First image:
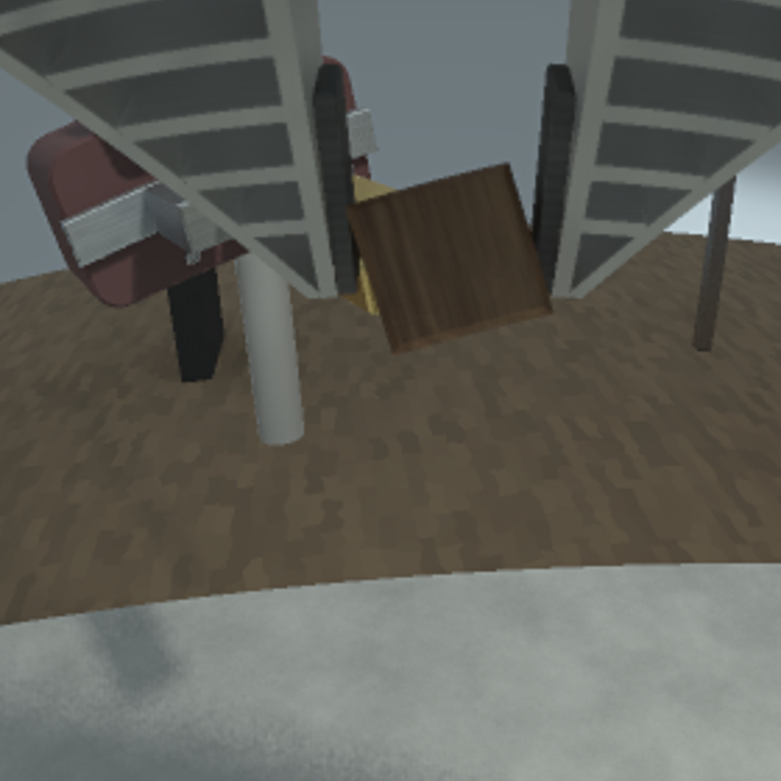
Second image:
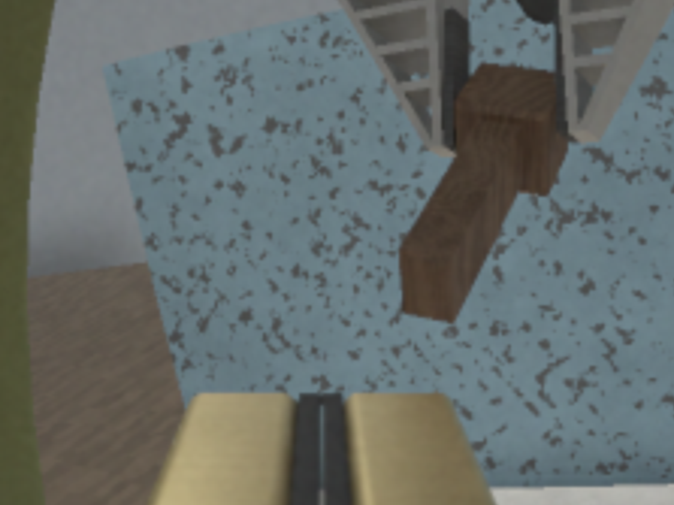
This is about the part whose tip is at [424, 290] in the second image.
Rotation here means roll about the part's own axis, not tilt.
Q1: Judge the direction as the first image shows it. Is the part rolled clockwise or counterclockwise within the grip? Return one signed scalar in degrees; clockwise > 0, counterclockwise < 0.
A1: -16
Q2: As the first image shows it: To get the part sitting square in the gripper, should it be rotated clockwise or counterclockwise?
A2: clockwise
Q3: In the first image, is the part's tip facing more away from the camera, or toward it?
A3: away
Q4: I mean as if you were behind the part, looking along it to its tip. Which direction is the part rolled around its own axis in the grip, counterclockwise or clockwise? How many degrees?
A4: counterclockwise, 16°
